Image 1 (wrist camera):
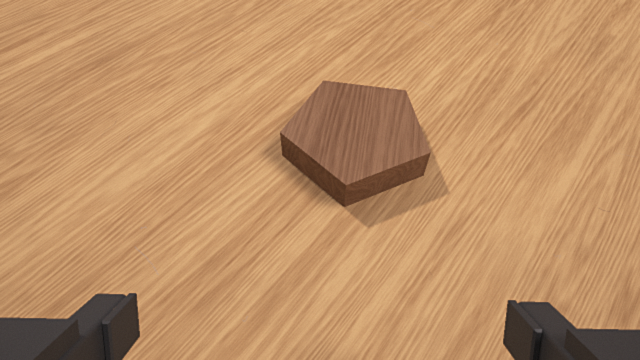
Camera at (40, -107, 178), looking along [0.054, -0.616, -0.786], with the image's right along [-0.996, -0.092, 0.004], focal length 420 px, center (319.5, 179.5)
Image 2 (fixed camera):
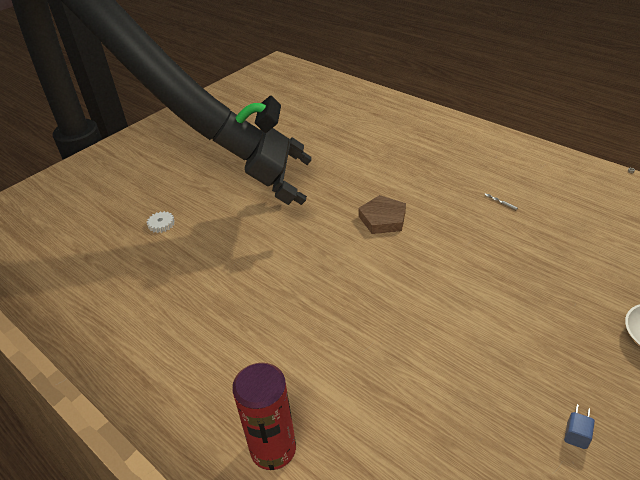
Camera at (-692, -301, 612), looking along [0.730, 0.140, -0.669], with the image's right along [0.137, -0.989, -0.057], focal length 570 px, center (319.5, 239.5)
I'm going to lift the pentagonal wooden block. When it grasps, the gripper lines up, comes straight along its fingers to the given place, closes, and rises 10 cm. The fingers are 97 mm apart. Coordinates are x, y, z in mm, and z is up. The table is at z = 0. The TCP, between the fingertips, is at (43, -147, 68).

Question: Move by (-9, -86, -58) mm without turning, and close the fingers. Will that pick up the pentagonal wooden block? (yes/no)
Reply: no

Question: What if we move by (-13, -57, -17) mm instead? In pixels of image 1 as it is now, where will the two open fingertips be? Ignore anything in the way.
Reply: (239, 185) and (495, 190)

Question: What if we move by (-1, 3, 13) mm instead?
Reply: (121, 304) and (530, 312)

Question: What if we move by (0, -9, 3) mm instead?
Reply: (147, 277) and (502, 283)

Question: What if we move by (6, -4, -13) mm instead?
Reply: (137, 314) and (464, 320)
